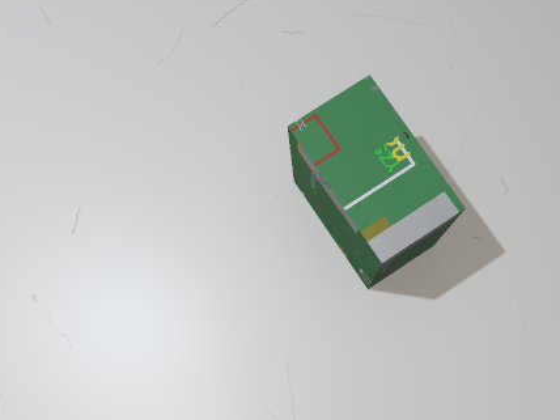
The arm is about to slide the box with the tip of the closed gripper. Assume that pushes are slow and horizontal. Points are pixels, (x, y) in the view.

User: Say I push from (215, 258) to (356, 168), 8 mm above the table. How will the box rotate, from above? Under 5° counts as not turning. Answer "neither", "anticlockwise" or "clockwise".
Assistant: clockwise
